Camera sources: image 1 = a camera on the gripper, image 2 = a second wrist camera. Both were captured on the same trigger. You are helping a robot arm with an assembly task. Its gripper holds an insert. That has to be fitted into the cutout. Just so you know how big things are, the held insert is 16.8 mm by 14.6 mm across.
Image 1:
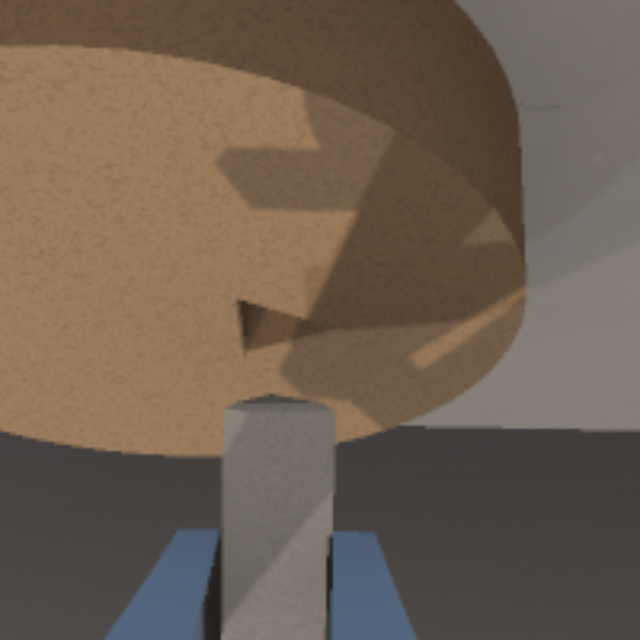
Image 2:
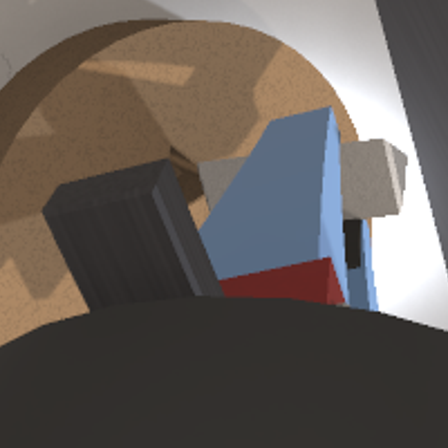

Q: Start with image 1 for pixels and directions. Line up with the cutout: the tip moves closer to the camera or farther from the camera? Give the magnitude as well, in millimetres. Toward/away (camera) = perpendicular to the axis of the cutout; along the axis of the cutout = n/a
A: 1 mm farther

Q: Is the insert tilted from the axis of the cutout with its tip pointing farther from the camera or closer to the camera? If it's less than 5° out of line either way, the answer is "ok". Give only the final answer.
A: closer

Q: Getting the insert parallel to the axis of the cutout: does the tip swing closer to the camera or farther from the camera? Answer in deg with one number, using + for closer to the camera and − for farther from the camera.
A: -32

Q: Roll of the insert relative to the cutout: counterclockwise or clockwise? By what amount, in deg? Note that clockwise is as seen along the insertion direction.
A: 20° counterclockwise

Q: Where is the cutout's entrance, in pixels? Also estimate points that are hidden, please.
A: (274, 329)

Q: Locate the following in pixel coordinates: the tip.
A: (276, 399)

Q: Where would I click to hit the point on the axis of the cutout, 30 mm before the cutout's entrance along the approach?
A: (266, 509)

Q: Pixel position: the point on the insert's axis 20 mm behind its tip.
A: (274, 527)

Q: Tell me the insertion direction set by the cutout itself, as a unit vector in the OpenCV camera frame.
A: [0.03, -0.94, 0.35]

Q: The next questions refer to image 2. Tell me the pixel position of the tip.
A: (212, 191)

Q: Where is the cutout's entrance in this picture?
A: (186, 183)

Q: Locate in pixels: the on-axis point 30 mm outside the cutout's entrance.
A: (264, 206)

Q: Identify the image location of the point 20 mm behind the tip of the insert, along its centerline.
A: (294, 181)

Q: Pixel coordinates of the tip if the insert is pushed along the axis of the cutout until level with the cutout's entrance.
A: (182, 182)

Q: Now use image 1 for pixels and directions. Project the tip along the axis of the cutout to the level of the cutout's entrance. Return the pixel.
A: (280, 326)

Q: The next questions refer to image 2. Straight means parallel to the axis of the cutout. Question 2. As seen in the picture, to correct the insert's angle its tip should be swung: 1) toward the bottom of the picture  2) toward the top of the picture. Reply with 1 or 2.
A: 2

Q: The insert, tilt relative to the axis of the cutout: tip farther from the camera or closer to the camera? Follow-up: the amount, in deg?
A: 24° closer

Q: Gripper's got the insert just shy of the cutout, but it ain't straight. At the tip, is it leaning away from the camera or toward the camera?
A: Toward
